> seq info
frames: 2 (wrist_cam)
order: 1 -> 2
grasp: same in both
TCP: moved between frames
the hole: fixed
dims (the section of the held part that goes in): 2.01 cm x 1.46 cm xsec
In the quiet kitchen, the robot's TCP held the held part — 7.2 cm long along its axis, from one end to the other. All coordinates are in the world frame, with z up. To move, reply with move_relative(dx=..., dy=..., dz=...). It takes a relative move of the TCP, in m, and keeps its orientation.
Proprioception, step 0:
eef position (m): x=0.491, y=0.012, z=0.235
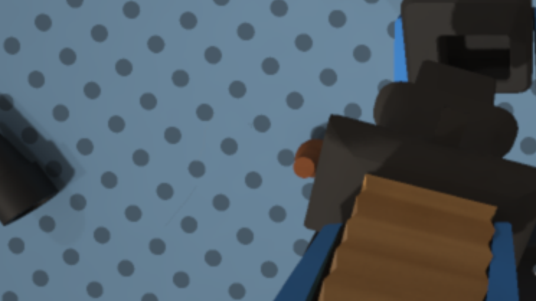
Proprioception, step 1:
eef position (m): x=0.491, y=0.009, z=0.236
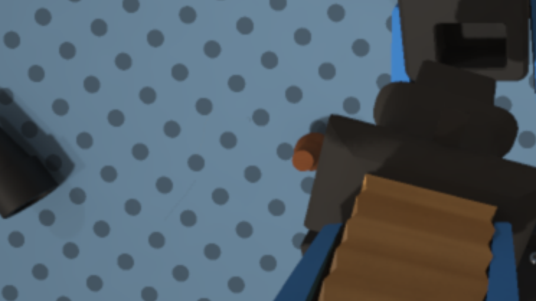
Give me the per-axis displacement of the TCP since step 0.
x=0.000, y=-0.003, z=0.001
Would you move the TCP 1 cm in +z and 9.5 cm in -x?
move_relative(dx=-0.095, dy=0.000, dz=0.010)
